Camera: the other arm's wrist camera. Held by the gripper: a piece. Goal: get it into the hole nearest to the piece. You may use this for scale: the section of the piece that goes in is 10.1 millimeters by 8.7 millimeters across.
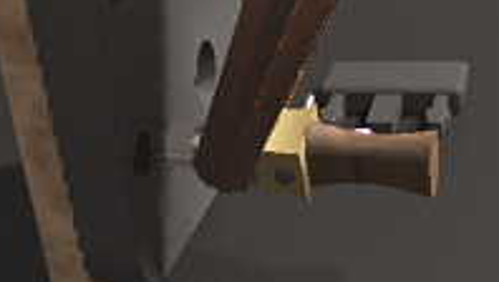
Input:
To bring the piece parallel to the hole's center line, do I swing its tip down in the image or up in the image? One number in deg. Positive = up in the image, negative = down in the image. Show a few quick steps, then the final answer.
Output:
Tip at (172, 141)
50 mm back along its center line: (405, 162)
If it were straight, that would be at (406, 148)
The difference has a component of 13.5 px down in the image
At about 5.01 px/mm, that's 13.5 / 5.01 = 2.7 mm
Its back end leans asin(2.7 / 50) = 3° that way, so its tip points up in the image
Answer: -3

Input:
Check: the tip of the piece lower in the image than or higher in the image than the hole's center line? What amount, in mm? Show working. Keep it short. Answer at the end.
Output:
Tip at (172, 141), hole at (144, 155)
Gap along the axis ≈ 5.7 mm
Pushed straight in, it lands at (148, 140)
Its miss has a component of 14.9 px up in the image
Scale that way ≈ 4.71 px/mm
Offset = 14.9 / 4.71 = 3.2 mm
Answer: 3.2 mm higher
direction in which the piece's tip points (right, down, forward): [-0.95, -0.13, 0.28]
